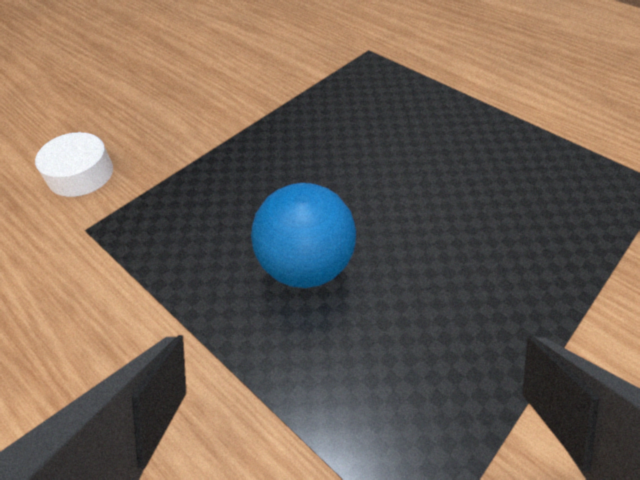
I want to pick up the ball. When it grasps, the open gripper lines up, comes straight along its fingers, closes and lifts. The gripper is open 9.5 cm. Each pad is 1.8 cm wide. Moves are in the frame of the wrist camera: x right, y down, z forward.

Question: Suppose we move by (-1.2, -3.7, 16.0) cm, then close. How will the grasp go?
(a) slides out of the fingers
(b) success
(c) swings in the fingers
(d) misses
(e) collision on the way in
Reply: b

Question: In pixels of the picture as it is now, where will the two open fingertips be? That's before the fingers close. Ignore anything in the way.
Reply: (239, 237) and (394, 237)

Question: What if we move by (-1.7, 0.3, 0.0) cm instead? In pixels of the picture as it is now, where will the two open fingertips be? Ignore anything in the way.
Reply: (124, 373) and (462, 375)

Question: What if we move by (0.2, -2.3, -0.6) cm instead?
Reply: (188, 284) and (542, 284)

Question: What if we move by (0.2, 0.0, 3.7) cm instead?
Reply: (219, 337) and (486, 338)

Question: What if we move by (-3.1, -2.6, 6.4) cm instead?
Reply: (153, 261) and (383, 262)

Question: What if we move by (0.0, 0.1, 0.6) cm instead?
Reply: (191, 362) and (515, 363)

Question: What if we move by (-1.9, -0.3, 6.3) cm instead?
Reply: (182, 318) and (413, 319)

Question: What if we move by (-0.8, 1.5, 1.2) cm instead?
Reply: (169, 402) and (481, 403)

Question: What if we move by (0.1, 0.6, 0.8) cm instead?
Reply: (195, 376) and (514, 377)
